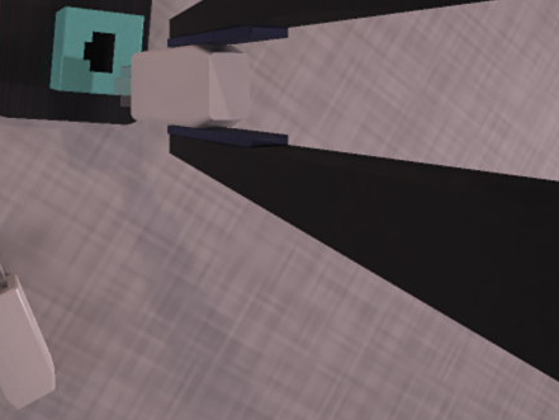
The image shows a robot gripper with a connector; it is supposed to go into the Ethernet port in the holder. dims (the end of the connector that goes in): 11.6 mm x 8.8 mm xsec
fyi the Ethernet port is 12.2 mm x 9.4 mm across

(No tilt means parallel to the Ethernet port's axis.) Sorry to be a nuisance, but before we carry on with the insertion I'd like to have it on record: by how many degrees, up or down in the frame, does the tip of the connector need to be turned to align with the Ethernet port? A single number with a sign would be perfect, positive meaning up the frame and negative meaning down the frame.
+2°
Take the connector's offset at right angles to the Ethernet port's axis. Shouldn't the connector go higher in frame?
Yes
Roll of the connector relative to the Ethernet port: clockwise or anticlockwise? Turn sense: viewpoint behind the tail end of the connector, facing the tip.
anticlockwise
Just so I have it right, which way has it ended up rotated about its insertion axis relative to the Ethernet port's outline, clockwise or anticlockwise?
Anticlockwise
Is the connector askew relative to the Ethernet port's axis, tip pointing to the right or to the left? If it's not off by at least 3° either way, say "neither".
left
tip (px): (130, 86)
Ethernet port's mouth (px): (102, 52)
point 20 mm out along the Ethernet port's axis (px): (119, 50)
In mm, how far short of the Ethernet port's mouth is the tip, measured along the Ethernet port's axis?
Can't tell exactly from nearly end-on: about 0 to 17 mm. A side view would settle it.
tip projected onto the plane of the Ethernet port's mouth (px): (123, 85)
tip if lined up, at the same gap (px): (108, 51)
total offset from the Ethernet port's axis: 12.1 mm
